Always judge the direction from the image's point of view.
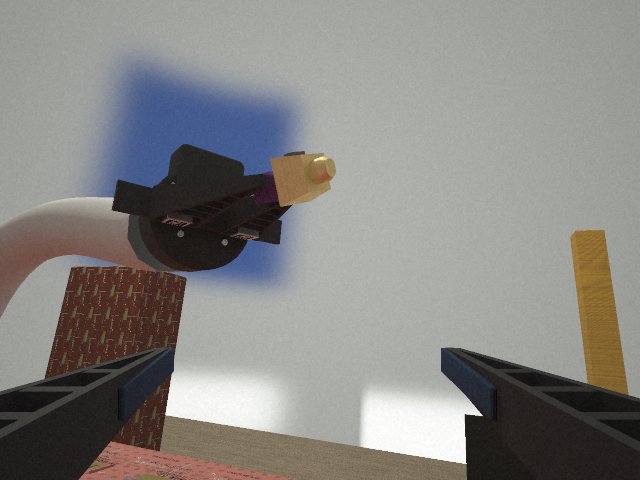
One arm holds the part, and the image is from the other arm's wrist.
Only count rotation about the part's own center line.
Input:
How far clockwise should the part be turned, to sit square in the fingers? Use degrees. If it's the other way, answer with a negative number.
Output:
22
